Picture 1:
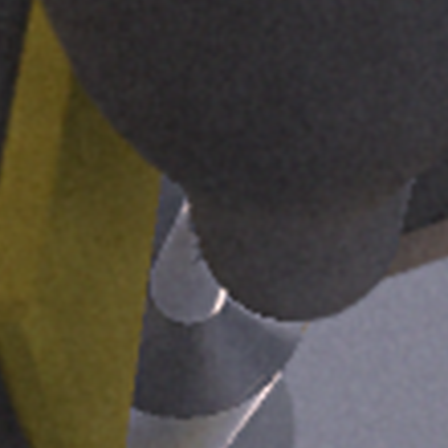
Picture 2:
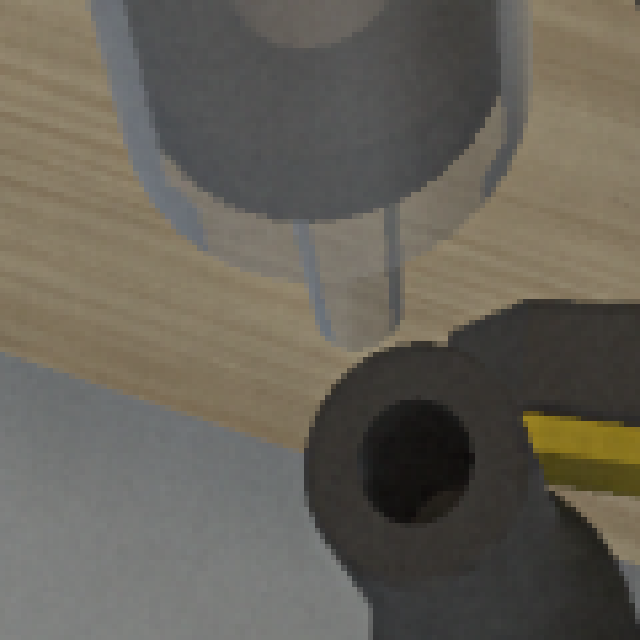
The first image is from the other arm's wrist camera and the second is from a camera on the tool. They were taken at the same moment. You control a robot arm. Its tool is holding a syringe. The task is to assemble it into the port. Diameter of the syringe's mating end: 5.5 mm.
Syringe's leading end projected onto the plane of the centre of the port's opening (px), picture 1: (214, 177)
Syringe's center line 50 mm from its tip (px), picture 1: (159, 354)
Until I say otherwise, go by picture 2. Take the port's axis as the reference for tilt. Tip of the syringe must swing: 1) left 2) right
2
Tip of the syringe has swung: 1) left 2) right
1
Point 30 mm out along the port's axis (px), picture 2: (335, 305)
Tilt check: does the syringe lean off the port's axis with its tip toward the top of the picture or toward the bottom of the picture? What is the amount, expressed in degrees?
Down, 7°
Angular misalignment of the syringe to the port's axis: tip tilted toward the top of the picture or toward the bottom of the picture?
Down
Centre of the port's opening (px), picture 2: (415, 461)
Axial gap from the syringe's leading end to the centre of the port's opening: 0.0095 m
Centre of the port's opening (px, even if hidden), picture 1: (299, 220)
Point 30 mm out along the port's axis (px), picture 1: (302, 299)
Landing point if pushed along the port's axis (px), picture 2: (382, 353)
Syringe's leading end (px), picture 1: (220, 209)
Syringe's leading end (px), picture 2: (358, 304)
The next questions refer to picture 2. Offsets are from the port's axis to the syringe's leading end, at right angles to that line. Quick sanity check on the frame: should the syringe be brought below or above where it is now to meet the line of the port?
Below
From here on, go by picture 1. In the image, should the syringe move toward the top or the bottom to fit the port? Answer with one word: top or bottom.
bottom
